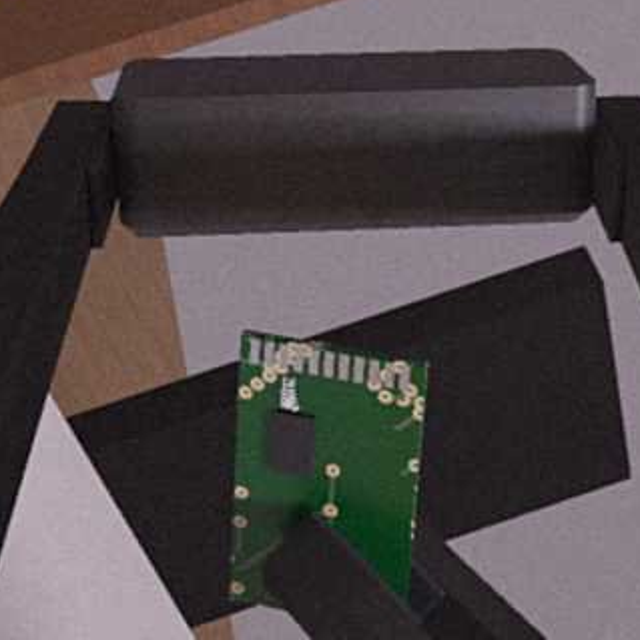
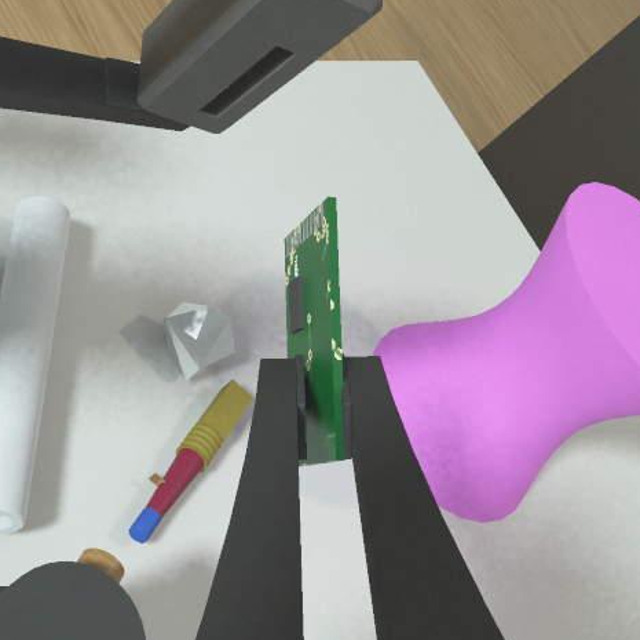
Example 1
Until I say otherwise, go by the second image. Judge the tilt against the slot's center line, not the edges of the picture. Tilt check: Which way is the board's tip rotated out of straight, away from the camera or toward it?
The tip is rotated 6.2° toward the camera.
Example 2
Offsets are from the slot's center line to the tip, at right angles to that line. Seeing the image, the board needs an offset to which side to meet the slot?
The left
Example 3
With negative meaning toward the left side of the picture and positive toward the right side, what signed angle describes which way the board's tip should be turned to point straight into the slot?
+3.3°
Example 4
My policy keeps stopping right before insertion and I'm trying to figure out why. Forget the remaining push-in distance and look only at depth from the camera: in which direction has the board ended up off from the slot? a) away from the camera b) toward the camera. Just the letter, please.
a
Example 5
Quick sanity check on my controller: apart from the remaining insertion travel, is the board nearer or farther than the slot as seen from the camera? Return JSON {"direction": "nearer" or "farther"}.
{"direction": "farther"}
